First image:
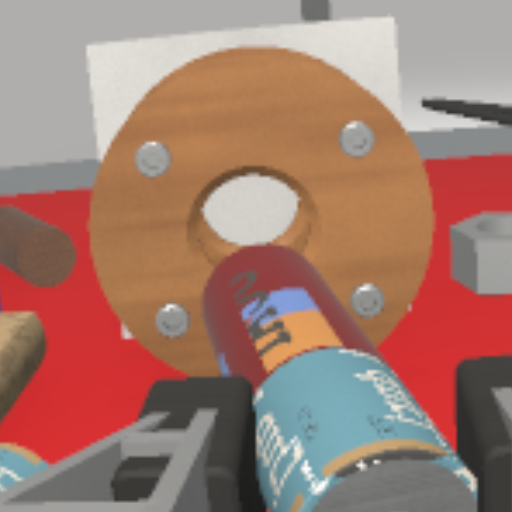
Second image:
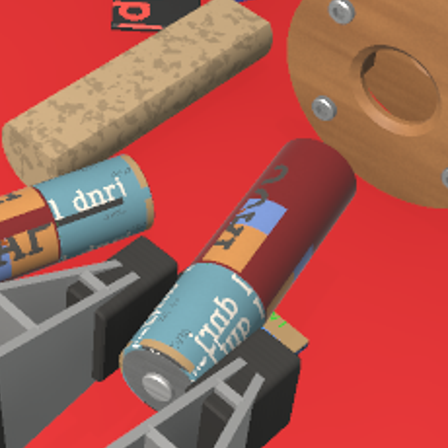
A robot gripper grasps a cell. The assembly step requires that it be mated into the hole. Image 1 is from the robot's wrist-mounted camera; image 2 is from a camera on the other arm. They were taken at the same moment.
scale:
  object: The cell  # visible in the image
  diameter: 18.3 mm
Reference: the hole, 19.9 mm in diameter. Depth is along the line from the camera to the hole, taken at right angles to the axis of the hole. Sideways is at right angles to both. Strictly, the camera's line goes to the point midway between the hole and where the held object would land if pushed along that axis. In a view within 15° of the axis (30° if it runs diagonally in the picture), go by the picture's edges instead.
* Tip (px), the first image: (263,302)
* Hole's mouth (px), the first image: (254,232)
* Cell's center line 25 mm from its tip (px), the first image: (297,367)
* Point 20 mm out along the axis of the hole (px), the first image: (258,264)
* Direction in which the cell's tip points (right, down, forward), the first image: [-0.21, -0.24, 0.95]
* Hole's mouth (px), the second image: (394,91)
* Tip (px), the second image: (318,171)
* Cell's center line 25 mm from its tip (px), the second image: (263,245)
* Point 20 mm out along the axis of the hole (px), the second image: (347,136)
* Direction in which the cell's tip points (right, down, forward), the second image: [0.53, -0.54, 0.66]
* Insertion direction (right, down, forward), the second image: [0.63, -0.48, 0.62]
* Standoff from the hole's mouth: 30.8 mm
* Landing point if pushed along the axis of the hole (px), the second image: (392,99)
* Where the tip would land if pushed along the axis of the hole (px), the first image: (255,246)

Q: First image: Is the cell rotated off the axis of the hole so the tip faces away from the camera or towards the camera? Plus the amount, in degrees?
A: 1° towards

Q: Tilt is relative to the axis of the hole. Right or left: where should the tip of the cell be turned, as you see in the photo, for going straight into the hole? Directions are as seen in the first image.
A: right

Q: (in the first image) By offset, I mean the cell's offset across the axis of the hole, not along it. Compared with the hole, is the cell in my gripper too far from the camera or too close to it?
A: It's too far from the camera.
